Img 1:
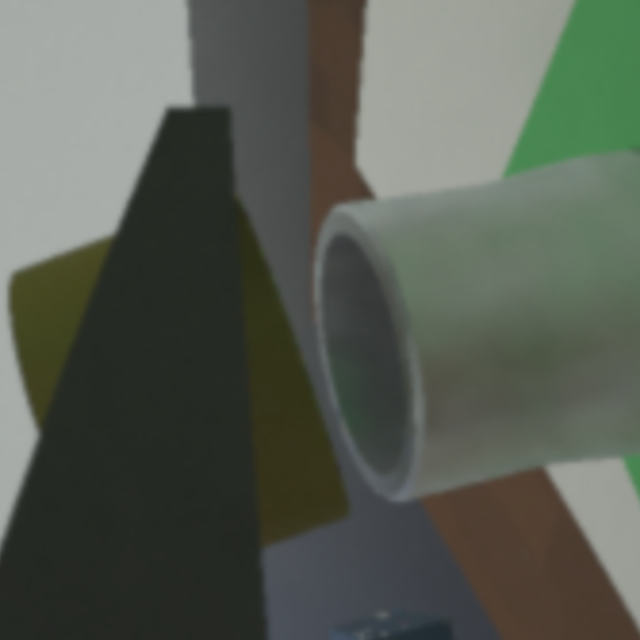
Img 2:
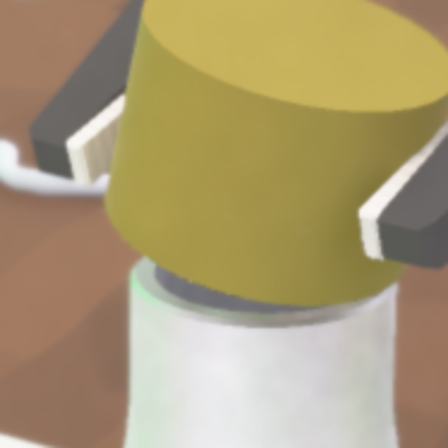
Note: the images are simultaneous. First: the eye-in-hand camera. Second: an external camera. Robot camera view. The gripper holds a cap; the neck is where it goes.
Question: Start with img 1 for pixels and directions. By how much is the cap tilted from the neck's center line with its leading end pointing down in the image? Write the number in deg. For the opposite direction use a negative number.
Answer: -9

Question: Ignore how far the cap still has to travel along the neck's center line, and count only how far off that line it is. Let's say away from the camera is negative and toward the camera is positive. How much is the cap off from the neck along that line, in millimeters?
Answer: -2.0 mm

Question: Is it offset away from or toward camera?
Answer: Away

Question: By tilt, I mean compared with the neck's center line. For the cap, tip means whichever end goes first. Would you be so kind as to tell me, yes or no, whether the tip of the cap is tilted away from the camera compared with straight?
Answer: No

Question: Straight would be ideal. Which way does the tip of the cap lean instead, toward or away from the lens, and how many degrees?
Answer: Toward the lens, 10°

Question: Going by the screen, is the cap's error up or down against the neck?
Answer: The error is up on the screen.
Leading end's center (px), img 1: (291,353)
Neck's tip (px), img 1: (358,355)
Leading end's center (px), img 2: (255,226)
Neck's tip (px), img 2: (262,272)
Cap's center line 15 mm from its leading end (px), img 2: (282,114)
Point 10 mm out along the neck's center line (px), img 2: (263,194)
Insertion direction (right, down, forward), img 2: [0.00, 0.96, 0.27]
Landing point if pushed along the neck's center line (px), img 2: (255,279)
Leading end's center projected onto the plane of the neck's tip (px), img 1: (351,342)
